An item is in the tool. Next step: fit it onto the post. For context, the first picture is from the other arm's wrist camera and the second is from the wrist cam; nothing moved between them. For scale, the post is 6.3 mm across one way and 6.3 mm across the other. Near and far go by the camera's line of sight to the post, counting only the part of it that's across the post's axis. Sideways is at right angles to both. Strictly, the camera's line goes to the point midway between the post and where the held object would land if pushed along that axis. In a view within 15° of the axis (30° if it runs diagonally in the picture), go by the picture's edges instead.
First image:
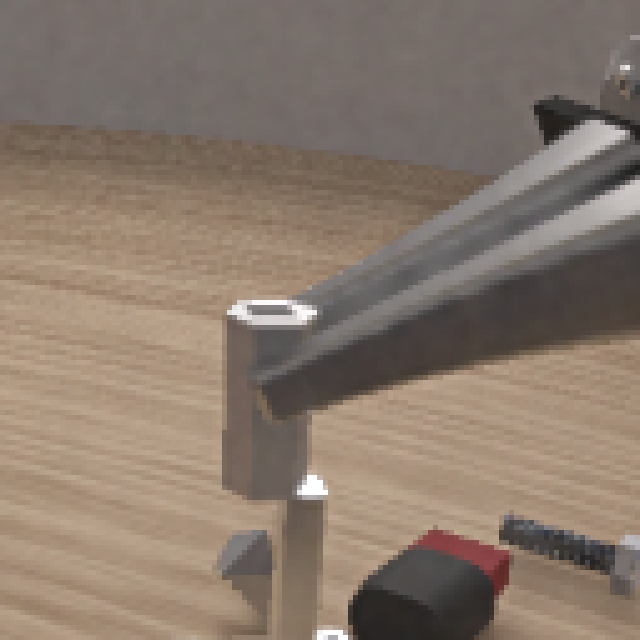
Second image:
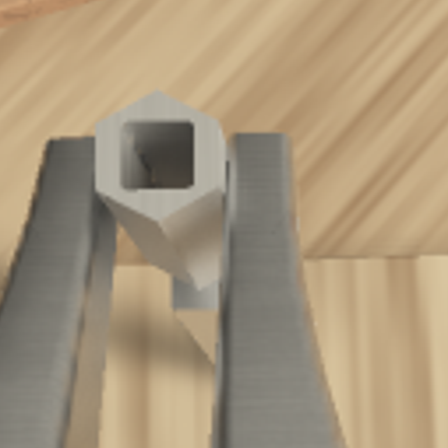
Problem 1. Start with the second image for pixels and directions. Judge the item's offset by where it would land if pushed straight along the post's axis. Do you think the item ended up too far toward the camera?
No

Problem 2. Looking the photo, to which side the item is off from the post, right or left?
Right

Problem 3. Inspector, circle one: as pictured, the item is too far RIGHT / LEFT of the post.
Right

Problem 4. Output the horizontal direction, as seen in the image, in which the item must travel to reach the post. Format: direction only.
left
